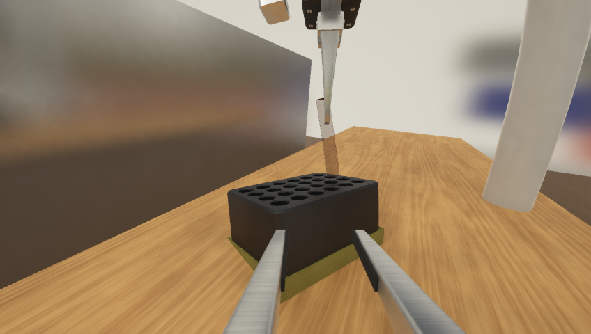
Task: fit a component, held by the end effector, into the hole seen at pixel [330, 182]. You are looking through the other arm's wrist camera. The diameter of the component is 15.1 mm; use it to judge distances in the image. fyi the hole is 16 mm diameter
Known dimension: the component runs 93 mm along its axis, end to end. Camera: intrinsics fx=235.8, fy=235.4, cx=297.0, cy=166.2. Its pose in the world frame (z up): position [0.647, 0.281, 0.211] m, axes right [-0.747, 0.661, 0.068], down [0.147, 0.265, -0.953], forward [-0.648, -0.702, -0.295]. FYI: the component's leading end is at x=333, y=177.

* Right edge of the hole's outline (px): x=337, y=181
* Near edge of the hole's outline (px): x=330, y=183
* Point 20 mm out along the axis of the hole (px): x=330, y=165
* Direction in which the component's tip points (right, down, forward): [0.16, 0.98, 0.14]
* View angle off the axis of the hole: 77°
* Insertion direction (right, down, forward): [0.05, 0.99, 0.15]
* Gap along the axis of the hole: 3.4 mm
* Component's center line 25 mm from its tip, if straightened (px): x=333, y=156
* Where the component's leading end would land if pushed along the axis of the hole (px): x=334, y=180
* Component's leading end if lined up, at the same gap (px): x=330, y=179

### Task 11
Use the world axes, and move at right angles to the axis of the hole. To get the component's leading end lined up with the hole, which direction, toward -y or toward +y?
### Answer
+y

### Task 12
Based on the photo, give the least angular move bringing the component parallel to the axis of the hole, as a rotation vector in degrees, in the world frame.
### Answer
[-4, -4, -1]

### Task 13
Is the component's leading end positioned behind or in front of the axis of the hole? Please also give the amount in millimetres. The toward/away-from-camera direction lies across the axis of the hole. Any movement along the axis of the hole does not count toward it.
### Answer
Unclear from this view: somewhere between 2.0 mm behind and 24.0 mm behind. A closer look or another angle would help.

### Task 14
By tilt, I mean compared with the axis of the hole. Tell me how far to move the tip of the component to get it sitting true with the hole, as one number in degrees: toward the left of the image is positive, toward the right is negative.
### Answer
6°

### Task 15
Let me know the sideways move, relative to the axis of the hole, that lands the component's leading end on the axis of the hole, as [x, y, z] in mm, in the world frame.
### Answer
[8.9, 2.8, 0.6]
